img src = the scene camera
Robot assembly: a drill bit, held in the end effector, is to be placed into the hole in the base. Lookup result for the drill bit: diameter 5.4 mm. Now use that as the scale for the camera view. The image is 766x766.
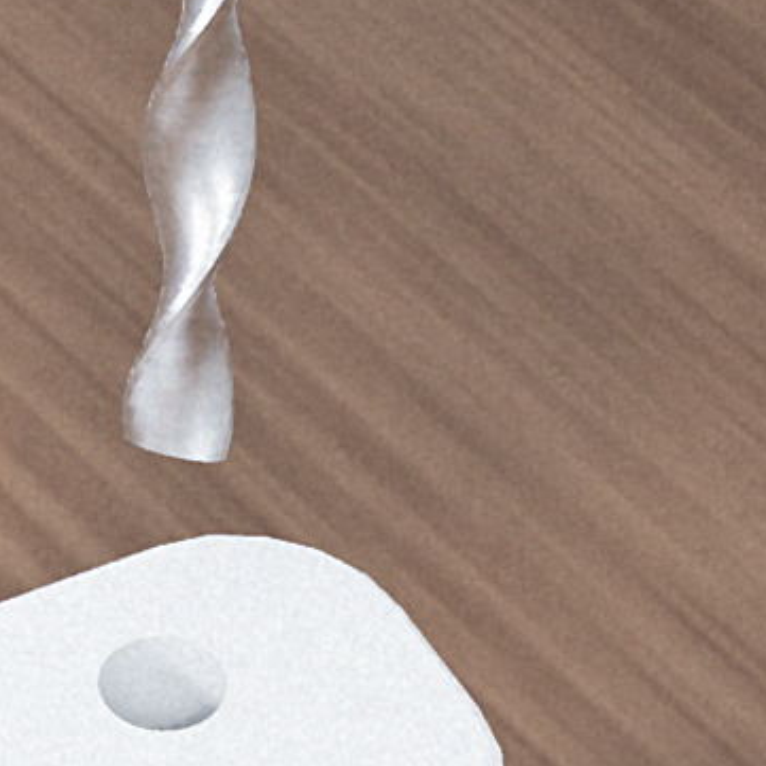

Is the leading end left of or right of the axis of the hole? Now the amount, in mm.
0.0 mm
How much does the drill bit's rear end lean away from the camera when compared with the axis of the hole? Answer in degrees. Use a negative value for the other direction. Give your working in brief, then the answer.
If it were straight, the drill bit would be seen about 46° from end-on
It's seen about 67° from end-on
Its rear end leans 67 - 46 = 21° away from the camera, so its leading end points toward the camera
Final answer: 21
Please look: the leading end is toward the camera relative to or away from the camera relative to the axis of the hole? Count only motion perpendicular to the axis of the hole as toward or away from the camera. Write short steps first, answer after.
Leading end at (175, 446), hole at (162, 683)
Gap along the axis ≈ 6.0 mm
Pushed straight in, it lands at (170, 533)
Its miss has a component of 150.3 px away from the camera
Scale that way ≈ 15.0 px/mm
Offset = 150.3 / 15.0 = 10.0 mm
Final answer: away
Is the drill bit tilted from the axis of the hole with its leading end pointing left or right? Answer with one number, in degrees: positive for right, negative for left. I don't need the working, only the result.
-1
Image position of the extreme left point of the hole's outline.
(97, 679)
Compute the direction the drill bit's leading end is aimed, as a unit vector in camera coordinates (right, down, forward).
[-0.06, 0.89, 0.46]
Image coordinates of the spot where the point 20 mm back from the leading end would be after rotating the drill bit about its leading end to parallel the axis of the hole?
(191, 125)
